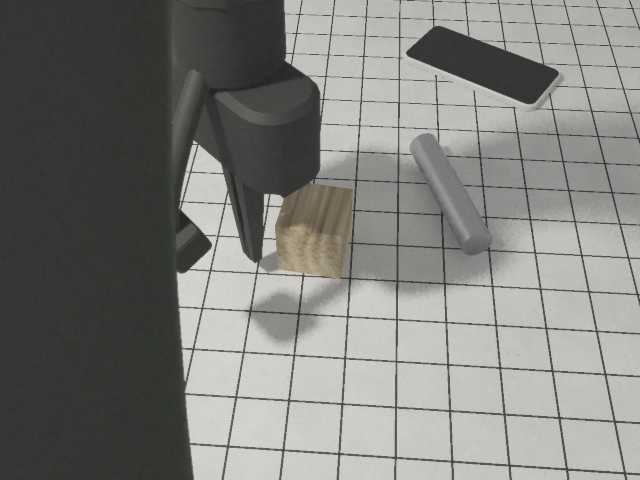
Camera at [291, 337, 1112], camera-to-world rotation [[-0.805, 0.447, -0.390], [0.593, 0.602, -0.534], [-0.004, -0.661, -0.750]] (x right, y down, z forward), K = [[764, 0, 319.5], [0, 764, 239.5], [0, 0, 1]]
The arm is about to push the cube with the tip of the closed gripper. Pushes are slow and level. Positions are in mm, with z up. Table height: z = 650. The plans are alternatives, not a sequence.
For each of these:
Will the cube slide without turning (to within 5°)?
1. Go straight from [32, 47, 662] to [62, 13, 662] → Yes.
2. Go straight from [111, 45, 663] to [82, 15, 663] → No.
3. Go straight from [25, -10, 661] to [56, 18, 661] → No.
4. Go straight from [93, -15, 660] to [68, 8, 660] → Yes.
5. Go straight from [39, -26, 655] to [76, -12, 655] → No.
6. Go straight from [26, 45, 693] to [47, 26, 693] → Yes.
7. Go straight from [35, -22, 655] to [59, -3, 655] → No.
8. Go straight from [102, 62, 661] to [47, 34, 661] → No.
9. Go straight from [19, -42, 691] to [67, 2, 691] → No.
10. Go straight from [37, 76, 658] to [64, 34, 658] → No.
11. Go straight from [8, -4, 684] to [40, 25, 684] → No.
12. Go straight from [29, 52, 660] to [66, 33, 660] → No.
